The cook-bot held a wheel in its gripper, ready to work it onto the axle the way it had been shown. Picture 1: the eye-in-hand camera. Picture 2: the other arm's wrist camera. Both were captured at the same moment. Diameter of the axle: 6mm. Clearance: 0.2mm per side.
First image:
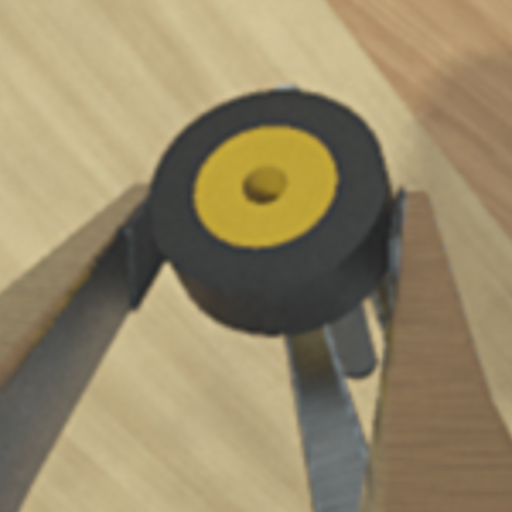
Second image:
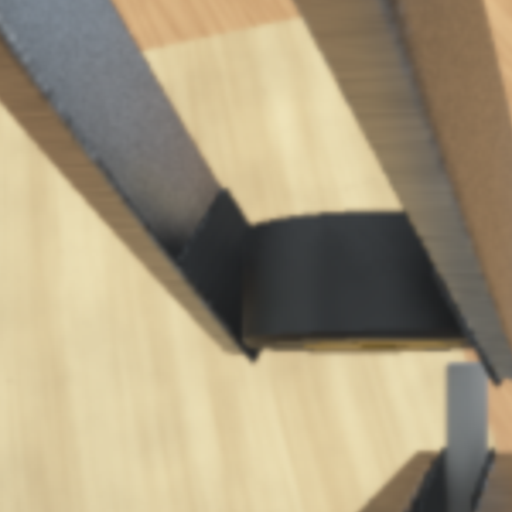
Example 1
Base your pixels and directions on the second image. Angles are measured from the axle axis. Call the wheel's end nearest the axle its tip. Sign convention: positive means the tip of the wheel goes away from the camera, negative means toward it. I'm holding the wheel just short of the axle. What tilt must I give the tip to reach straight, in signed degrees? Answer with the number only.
4
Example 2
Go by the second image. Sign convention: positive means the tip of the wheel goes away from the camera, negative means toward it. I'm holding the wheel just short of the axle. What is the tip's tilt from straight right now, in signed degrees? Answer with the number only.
-4
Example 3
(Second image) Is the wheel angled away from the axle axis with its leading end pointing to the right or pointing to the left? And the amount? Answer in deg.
2° right
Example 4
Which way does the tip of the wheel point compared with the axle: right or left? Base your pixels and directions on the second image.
Right
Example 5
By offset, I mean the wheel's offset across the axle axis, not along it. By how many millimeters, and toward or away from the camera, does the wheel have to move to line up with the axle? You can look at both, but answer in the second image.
24.7 mm away from the camera.
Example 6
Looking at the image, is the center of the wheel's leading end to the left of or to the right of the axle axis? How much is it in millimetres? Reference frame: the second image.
10.9 mm left
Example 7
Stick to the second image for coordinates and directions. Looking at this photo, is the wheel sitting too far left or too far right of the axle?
It's sitting too far left.
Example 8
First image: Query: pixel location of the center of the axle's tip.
(285, 96)
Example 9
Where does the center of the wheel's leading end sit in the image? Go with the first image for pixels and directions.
(285, 236)
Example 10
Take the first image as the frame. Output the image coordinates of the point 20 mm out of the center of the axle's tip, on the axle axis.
(265, 14)
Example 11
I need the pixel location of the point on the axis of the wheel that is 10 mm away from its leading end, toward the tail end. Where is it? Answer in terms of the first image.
(270, 198)
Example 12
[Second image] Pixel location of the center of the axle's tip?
(467, 362)
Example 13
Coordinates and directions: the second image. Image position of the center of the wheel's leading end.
(382, 346)
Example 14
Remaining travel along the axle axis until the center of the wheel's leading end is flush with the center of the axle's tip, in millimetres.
2.4 mm
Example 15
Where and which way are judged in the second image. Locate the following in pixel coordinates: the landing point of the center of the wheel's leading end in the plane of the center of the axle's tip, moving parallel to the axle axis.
(382, 366)
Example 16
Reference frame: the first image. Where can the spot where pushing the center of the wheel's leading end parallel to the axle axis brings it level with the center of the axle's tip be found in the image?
(288, 244)
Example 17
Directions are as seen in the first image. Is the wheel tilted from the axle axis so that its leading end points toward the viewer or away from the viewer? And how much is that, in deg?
3° toward
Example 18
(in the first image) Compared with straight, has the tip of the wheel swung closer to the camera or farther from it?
closer
